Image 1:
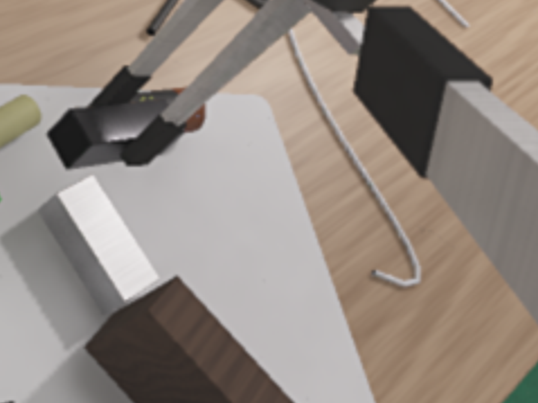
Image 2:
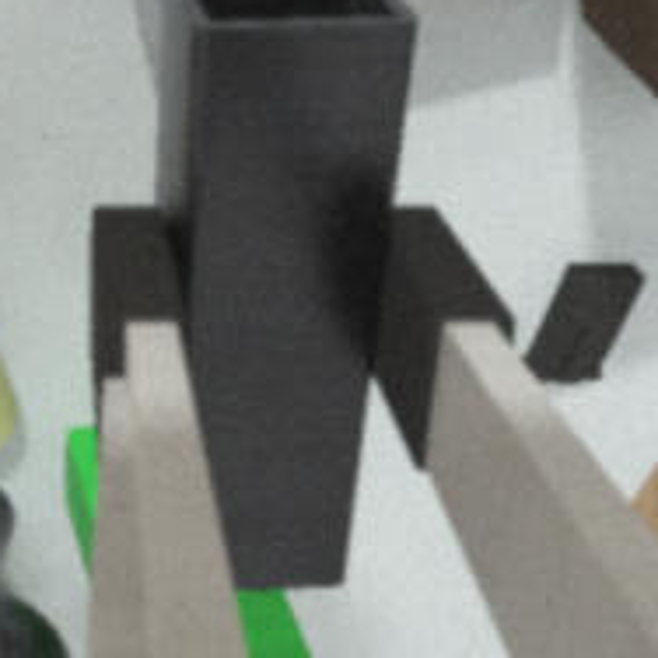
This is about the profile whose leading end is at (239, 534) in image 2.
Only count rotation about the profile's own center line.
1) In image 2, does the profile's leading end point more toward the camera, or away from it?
Away

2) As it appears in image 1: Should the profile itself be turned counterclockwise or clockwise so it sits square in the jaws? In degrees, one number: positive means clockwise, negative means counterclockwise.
-4

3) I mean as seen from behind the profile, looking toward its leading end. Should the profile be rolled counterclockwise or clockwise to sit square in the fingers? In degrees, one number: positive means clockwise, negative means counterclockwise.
4

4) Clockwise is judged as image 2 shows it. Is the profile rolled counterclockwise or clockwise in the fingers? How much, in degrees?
Counterclockwise, 4°
